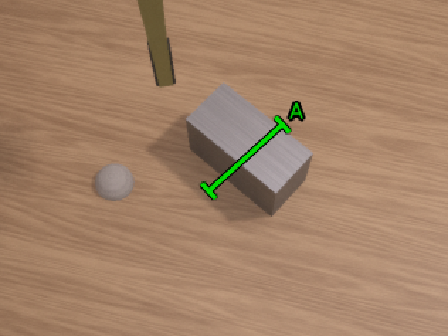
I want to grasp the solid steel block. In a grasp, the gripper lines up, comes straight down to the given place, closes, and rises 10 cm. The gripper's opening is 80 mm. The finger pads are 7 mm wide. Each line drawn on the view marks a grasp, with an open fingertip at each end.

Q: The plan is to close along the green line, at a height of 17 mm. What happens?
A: It's held firmly, and lifts cleanly.
